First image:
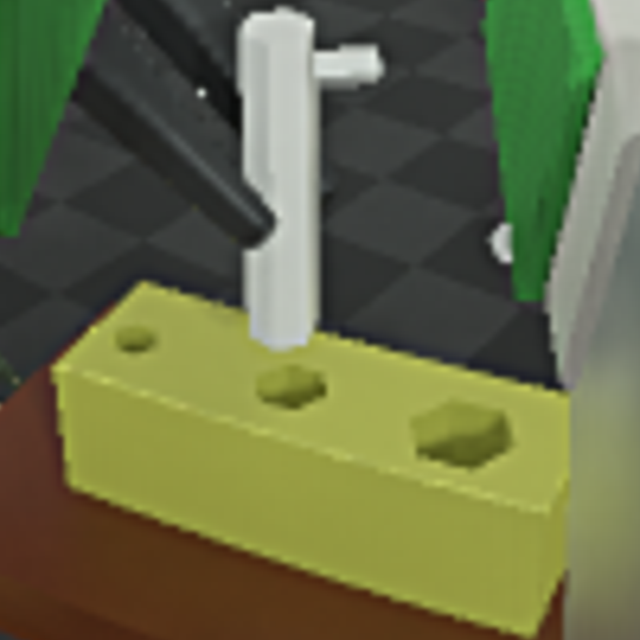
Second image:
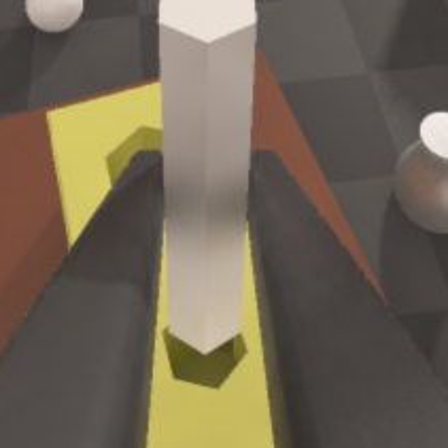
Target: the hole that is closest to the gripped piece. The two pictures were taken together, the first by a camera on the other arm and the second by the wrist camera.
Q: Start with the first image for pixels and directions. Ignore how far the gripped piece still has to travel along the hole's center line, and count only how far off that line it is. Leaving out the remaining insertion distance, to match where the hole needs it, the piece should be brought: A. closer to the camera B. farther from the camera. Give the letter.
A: A
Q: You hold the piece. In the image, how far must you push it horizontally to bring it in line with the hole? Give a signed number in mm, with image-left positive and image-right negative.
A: -2 mm
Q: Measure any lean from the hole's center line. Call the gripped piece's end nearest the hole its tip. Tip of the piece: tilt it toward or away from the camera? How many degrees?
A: Toward, 3.1°
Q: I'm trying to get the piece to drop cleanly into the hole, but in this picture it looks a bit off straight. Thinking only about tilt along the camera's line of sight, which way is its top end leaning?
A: Toward the camera
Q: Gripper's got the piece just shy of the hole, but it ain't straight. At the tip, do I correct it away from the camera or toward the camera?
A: Toward
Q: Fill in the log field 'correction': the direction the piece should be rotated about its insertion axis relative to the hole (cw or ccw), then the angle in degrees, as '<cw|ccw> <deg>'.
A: ccw 17.1
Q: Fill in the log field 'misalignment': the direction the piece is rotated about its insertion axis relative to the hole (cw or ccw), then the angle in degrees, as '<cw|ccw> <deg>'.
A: cw 17.1
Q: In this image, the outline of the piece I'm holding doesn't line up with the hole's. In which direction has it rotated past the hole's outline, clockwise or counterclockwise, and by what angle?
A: Clockwise, 17.1°.
